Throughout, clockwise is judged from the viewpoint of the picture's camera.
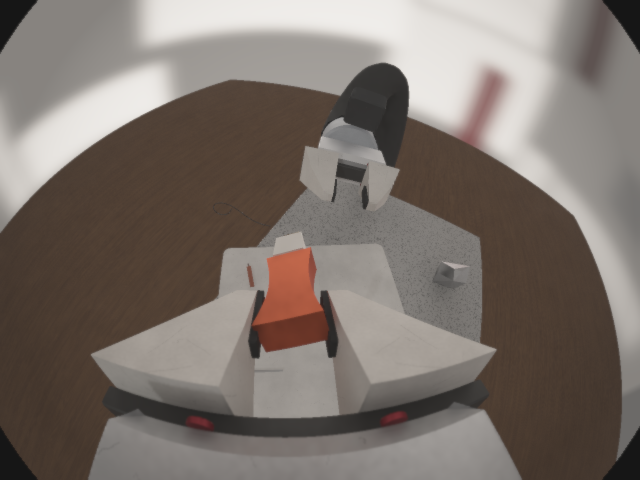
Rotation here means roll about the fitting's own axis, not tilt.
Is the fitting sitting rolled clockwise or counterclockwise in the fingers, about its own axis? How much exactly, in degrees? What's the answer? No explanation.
counterclockwise, 16°
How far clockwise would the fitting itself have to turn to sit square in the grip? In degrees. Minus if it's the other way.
16
